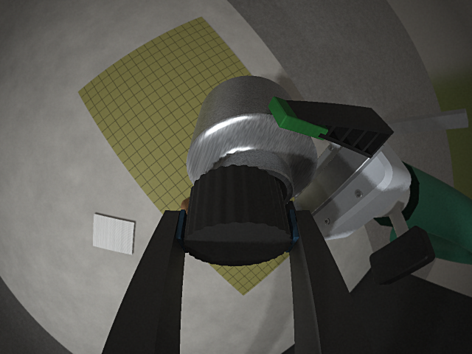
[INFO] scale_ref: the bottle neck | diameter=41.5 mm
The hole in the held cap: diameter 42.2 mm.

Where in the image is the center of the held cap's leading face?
(236, 198)
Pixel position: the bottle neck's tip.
(254, 196)
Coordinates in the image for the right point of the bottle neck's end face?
(292, 194)
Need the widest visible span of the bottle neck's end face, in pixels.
77 px
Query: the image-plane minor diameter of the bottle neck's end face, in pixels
47 px
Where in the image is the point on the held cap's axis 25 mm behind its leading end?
(237, 242)
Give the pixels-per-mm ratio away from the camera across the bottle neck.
1.2
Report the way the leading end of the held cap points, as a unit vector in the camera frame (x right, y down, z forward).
[-0.03, -0.72, 0.69]
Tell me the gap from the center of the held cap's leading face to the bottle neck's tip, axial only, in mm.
1.0 mm
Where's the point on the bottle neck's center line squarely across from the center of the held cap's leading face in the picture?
(254, 197)
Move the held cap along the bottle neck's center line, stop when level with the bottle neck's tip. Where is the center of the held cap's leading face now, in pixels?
(236, 196)
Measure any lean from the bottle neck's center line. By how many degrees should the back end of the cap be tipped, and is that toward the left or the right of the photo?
2°, toward the left.
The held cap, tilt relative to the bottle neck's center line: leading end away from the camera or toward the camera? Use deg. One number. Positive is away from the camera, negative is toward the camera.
1
